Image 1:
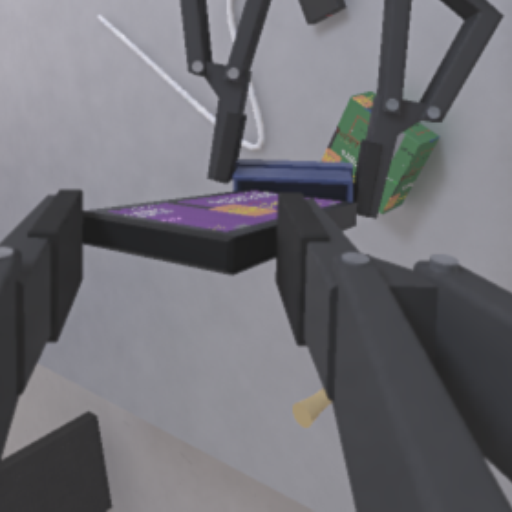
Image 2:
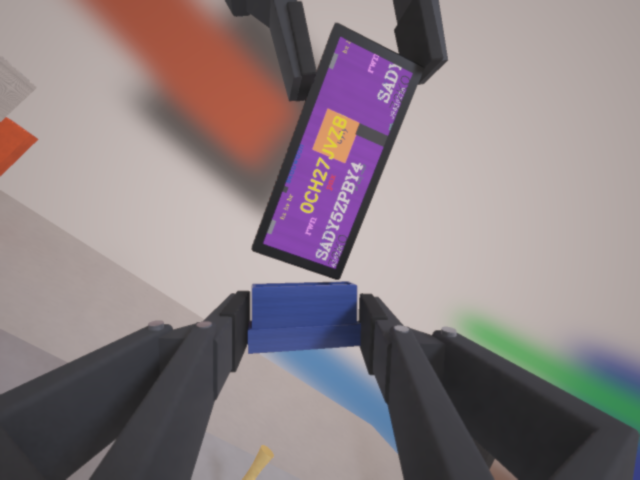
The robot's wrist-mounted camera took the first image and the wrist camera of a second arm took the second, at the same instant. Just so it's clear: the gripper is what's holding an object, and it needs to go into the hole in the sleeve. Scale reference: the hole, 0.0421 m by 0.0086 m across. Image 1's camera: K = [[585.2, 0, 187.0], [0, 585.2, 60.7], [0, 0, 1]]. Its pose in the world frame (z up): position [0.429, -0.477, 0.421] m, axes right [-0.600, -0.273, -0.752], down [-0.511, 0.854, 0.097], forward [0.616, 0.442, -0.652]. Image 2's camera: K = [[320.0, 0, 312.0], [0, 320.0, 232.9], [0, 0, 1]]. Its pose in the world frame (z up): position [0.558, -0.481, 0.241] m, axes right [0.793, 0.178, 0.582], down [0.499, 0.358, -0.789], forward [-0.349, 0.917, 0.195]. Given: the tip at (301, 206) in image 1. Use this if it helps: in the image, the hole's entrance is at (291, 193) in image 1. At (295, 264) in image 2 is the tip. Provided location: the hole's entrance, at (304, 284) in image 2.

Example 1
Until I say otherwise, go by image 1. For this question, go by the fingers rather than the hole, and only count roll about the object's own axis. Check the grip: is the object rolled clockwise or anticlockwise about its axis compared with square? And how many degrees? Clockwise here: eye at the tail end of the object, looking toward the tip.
clockwise, 3.5°
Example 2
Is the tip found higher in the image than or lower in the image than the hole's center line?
lower
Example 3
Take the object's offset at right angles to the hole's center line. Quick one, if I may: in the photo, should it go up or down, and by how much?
Up, 3 mm
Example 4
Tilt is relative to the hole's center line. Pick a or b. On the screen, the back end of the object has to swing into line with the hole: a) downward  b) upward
a
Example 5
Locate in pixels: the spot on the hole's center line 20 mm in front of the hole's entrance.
(290, 207)
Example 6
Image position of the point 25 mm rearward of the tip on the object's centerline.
(274, 212)
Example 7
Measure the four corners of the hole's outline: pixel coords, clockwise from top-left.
(237, 179), (348, 184), (348, 207), (237, 201)
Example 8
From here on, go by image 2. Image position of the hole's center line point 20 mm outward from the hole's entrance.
(304, 238)
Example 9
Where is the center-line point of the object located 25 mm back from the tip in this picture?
(315, 212)
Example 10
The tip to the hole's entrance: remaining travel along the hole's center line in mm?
8 mm
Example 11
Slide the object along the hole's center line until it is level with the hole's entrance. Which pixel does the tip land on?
(295, 283)
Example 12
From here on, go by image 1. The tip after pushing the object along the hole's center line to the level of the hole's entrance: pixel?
(301, 200)
